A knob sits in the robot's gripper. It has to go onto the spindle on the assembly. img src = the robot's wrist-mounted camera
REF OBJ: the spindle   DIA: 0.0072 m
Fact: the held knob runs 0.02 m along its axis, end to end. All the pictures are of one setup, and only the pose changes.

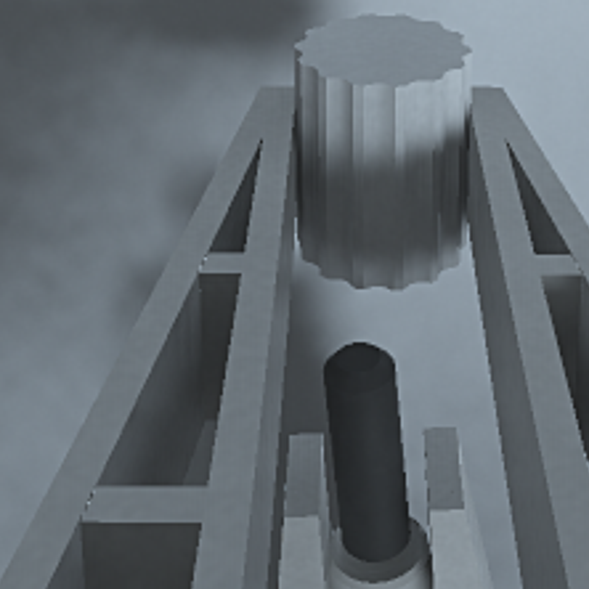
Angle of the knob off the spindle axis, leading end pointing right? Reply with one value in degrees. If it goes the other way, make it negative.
-5.0

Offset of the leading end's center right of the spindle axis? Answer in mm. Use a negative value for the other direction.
+3.3

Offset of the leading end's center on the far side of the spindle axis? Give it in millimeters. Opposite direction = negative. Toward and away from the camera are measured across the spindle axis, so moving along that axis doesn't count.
-2.0

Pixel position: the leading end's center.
(381, 240)

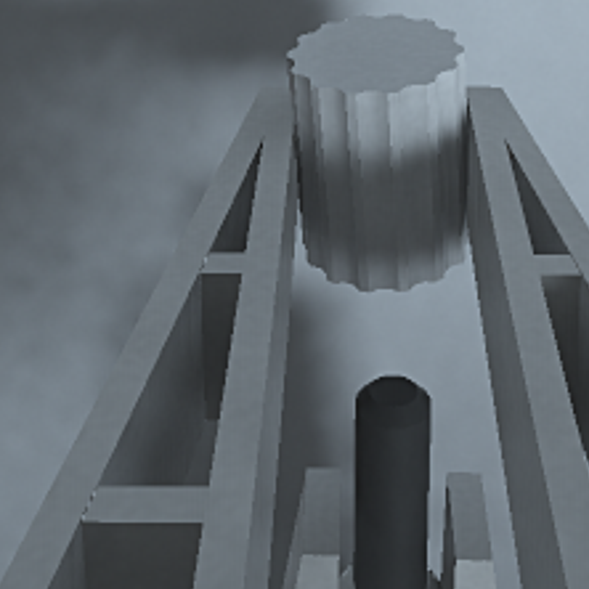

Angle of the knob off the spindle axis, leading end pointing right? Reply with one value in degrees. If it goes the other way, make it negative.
+3.8

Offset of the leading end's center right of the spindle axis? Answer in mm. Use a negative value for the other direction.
-0.9

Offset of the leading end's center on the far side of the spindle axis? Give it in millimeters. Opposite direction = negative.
+3.8

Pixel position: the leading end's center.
(387, 239)

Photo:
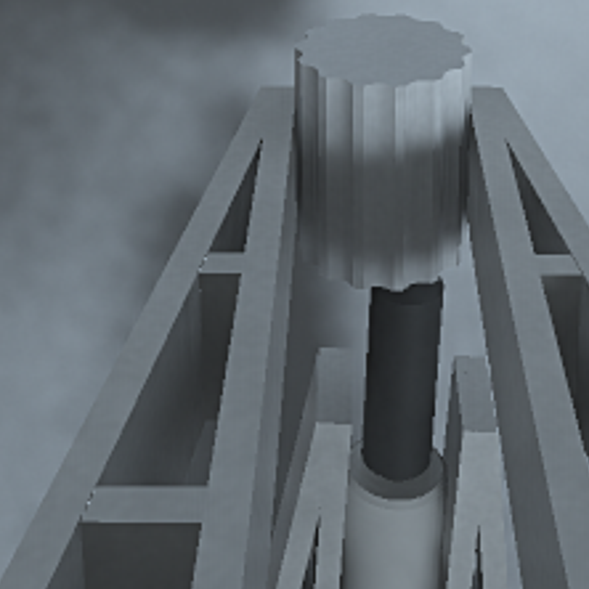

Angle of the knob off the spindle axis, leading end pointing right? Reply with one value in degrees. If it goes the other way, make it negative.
+2.5

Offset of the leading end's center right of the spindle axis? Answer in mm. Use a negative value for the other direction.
-2.7

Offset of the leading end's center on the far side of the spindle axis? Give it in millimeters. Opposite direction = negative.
-3.8

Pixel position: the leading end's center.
(381, 240)

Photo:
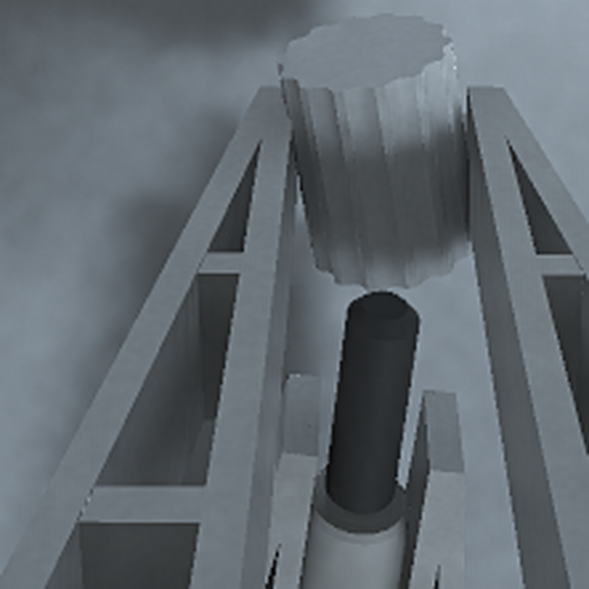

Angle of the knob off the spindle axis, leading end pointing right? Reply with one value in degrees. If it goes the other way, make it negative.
+15.0

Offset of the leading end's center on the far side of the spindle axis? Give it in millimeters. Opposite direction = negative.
-1.3

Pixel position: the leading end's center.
(394, 239)

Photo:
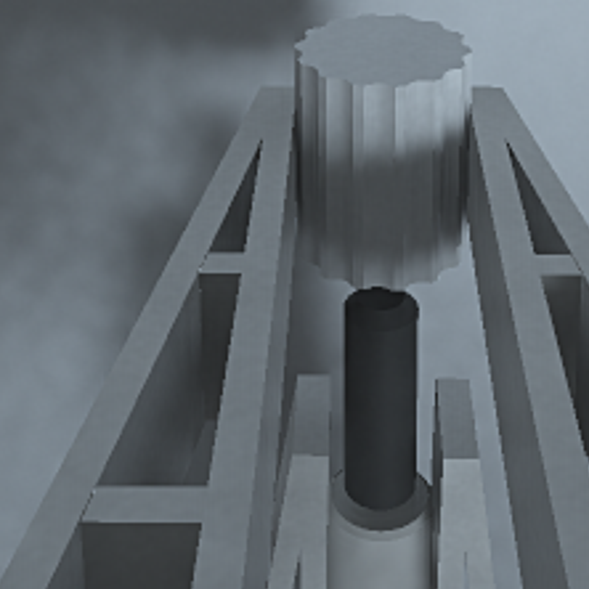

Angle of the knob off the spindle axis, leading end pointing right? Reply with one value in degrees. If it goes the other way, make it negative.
0.0

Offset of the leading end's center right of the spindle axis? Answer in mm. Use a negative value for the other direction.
0.0

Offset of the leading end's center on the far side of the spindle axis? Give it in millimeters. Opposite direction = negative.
0.0

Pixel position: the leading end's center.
(381, 240)

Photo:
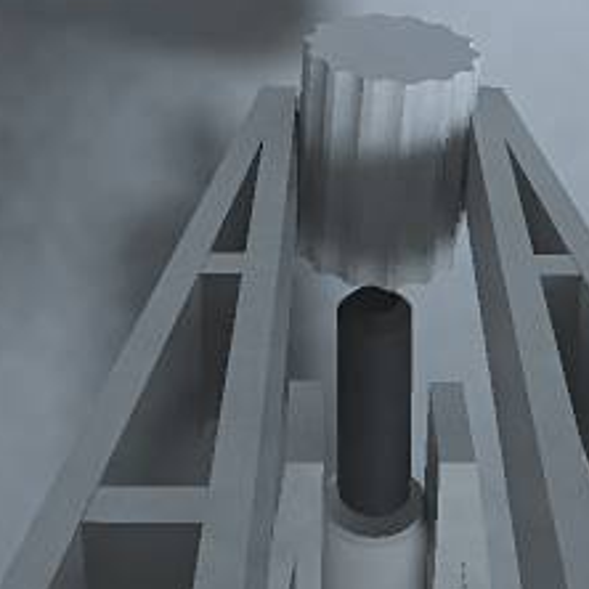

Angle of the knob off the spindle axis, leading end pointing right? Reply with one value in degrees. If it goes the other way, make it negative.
-4.3

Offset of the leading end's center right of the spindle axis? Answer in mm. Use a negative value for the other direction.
0.0

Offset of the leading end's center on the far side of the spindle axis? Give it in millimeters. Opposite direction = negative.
+1.3

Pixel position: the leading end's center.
(374, 240)

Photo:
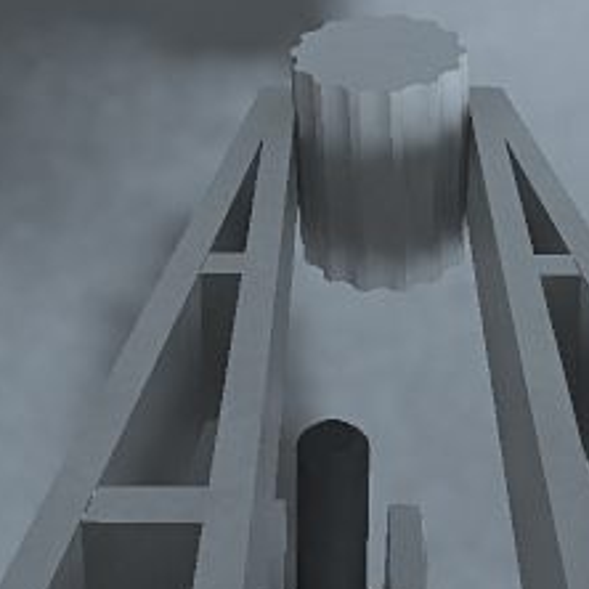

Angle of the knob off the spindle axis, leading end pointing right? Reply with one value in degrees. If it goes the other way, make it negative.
+2.9

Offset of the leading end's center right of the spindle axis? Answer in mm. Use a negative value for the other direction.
+4.7

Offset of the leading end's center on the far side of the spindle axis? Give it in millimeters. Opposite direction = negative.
+2.6

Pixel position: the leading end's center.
(384, 239)

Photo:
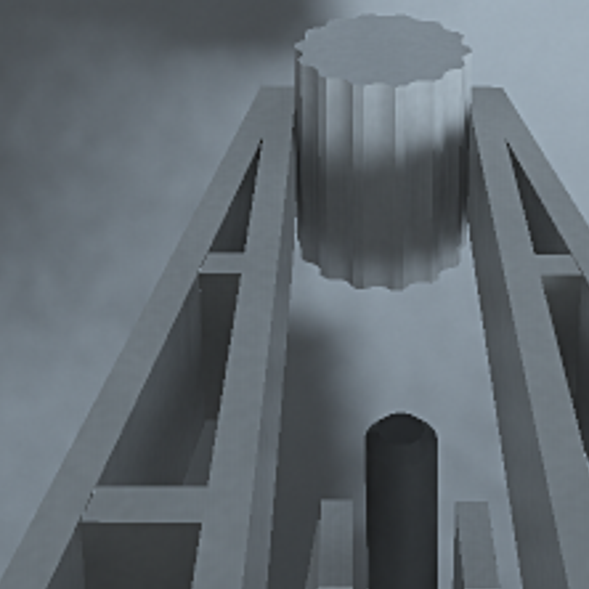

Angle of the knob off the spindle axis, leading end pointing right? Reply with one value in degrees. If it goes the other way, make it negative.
-1.1

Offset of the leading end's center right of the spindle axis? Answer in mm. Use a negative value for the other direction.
-1.6

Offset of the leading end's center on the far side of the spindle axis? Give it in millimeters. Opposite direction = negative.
0.0

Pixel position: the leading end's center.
(381, 240)
